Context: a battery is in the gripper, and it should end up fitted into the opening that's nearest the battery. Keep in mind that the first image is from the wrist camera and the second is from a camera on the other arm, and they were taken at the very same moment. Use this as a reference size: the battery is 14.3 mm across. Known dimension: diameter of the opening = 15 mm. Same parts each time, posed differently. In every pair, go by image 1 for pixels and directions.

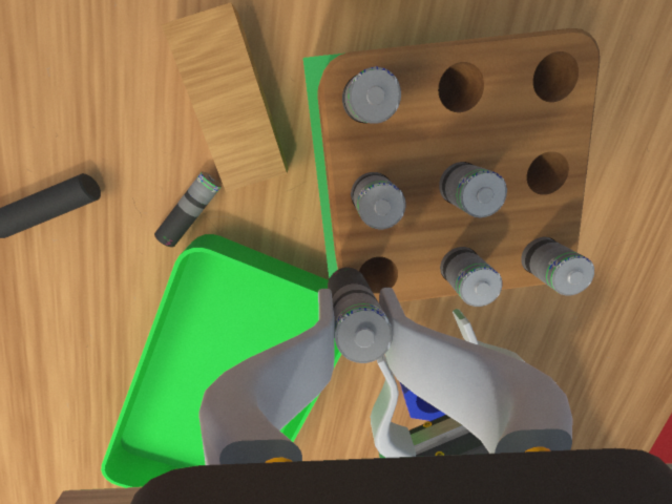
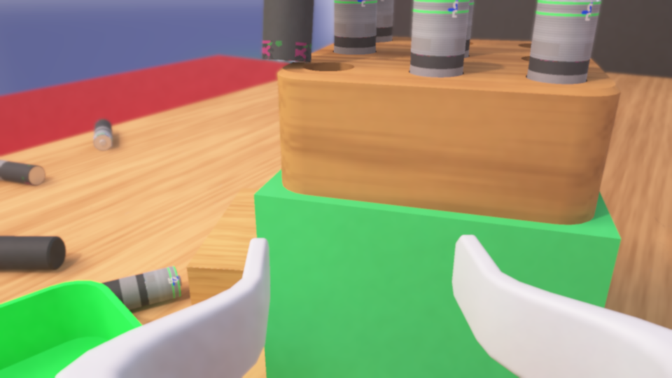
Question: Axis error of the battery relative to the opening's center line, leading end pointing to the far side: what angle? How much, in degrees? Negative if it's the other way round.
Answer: 10.2
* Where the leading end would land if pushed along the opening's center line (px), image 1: [346, 284]

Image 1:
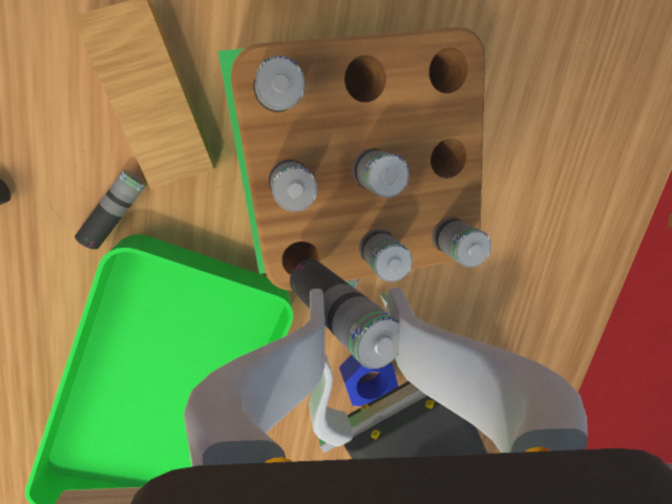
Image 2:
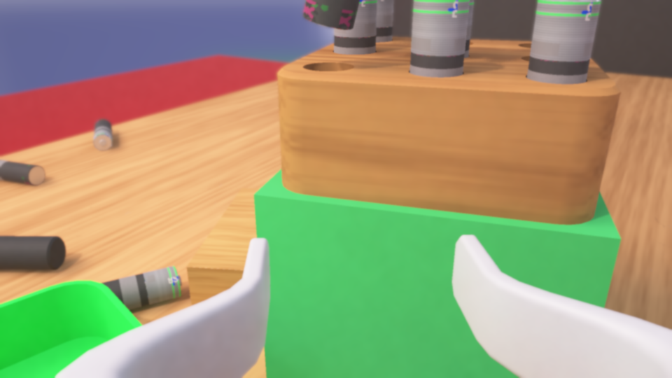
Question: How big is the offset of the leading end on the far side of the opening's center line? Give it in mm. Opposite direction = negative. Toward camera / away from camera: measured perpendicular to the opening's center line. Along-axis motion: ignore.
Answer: 2.8
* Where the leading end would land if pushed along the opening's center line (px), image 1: [303, 266]

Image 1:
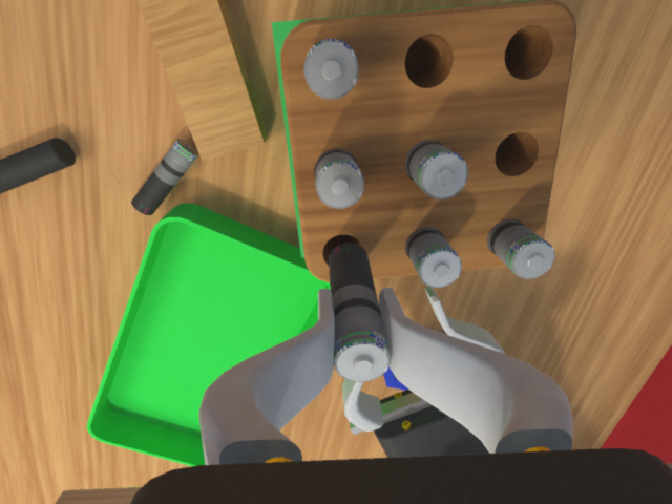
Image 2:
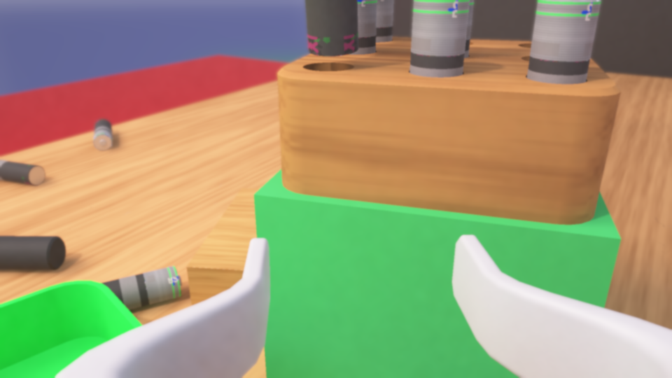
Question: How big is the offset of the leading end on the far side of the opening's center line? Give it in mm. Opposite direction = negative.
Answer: 0.6
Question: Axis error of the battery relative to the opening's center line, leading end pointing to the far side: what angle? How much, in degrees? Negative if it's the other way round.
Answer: -5.4
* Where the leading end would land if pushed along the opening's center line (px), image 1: [347, 253]

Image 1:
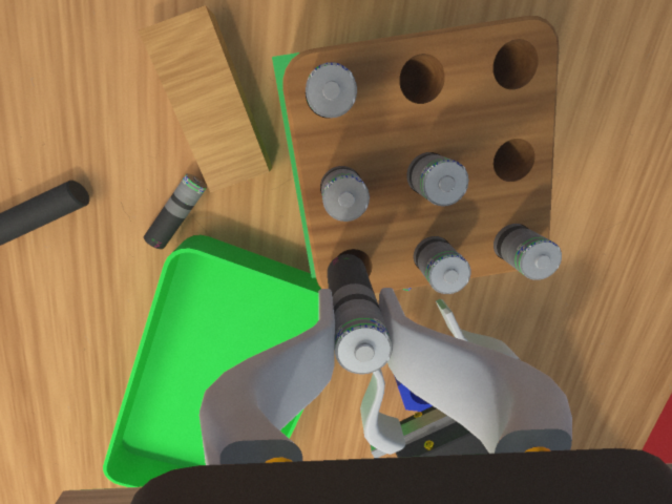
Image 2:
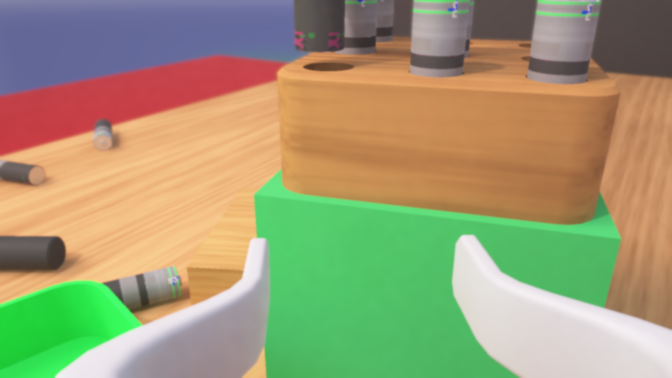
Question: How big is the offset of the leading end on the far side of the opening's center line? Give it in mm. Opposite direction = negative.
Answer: -0.8
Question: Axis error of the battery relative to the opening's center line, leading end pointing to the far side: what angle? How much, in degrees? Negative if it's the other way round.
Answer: 0.0
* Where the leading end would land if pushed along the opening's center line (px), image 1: [345, 267]

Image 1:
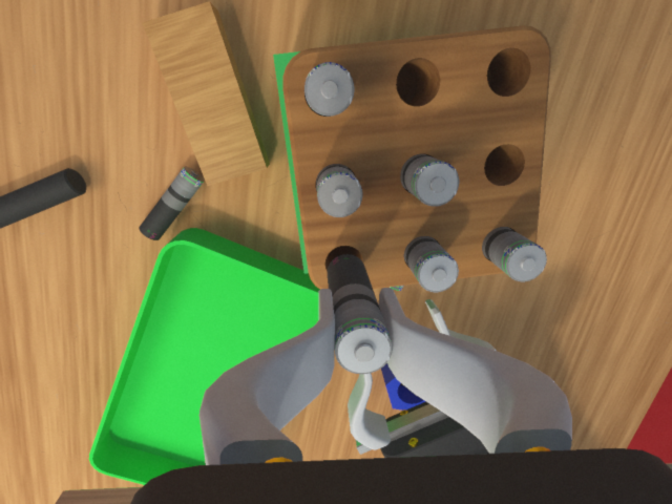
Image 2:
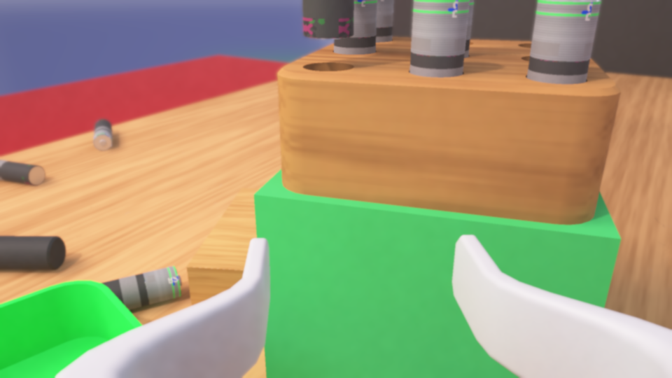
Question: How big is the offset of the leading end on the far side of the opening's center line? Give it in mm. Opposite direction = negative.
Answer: 0.0
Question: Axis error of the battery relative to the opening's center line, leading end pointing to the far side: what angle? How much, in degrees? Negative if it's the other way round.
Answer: 0.0
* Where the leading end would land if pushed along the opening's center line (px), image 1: [344, 263]
